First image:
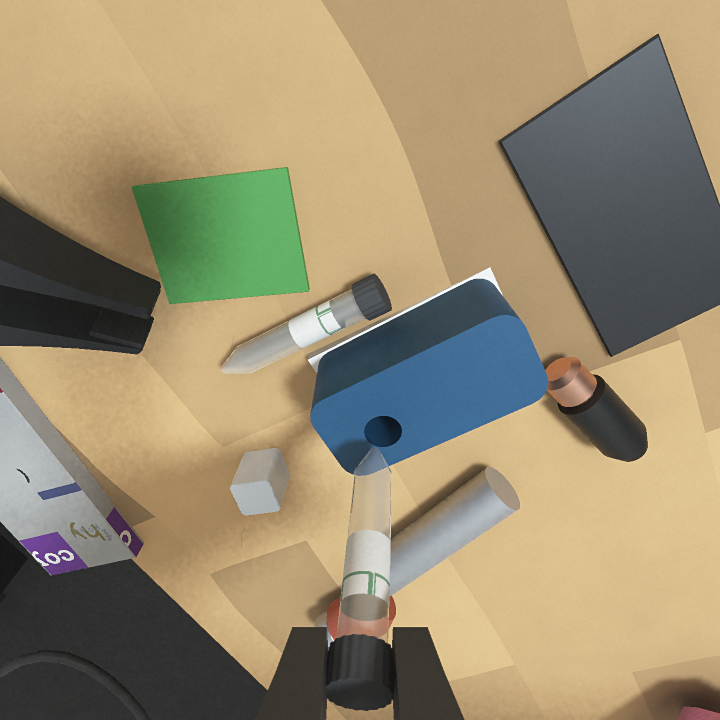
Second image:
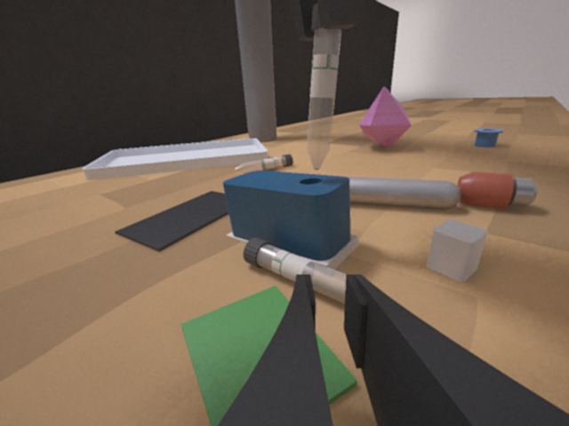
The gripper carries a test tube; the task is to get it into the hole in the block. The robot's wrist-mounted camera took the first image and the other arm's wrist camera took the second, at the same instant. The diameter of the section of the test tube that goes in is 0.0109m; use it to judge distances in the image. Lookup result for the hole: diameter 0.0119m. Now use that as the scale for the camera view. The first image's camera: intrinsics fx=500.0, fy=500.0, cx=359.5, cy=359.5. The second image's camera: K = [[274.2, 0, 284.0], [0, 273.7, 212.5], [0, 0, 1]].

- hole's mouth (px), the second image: x=310, y=181
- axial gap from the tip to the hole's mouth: 6.3 mm
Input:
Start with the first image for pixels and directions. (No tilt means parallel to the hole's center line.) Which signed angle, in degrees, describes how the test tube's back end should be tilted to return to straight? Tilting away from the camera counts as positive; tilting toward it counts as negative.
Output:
-7°
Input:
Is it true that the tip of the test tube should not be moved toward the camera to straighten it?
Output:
Yes
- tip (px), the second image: x=316, y=169
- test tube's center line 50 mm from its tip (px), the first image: x=364, y=610
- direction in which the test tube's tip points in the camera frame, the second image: [-0.04, 0.92, 0.39]
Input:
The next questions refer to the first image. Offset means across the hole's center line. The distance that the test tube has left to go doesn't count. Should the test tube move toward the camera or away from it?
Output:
toward
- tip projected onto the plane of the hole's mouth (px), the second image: x=317, y=181
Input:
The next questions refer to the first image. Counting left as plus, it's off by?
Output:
2.9 mm
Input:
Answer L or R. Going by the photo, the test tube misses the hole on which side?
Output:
L
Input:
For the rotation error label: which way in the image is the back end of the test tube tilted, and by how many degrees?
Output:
Left, 5°
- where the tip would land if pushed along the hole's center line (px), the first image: x=374, y=438
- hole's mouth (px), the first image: x=383, y=431
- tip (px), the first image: x=374, y=450
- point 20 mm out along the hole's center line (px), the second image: x=307, y=141
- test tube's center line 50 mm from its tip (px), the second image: x=326, y=54
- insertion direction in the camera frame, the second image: [0.11, 0.92, 0.37]
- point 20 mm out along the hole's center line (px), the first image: x=386, y=473
